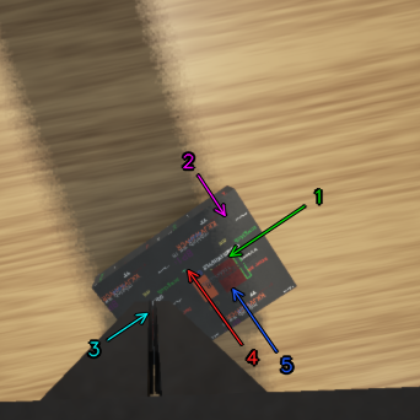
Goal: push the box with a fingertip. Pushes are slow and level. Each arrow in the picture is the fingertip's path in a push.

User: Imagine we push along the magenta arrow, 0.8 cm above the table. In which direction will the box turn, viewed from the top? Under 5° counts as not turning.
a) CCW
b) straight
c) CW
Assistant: c
